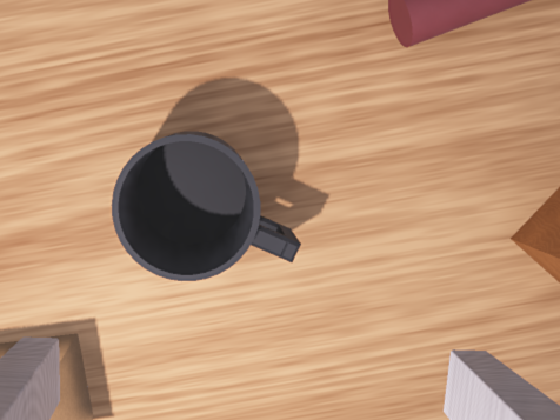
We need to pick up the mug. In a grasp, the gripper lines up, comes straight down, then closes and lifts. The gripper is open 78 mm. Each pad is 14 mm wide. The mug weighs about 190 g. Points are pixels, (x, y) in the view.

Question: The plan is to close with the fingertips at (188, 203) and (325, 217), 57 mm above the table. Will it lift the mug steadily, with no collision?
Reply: Yes
